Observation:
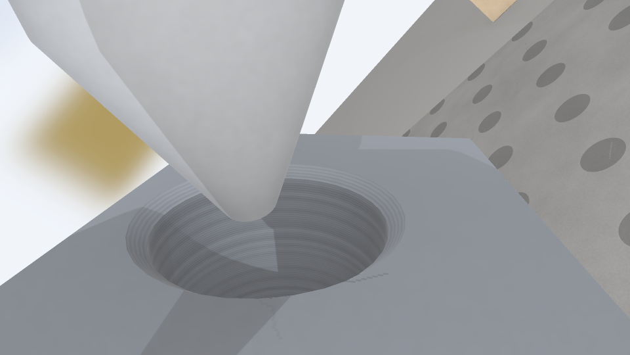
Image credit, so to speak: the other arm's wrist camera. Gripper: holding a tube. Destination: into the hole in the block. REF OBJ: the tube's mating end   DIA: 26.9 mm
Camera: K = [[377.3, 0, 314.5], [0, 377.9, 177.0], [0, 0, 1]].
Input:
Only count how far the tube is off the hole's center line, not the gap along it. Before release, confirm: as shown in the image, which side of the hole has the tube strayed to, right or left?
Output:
Left
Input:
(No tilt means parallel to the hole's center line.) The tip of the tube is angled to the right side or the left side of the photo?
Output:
It is angled to the right side.
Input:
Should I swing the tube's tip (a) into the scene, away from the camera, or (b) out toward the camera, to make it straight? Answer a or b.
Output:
b
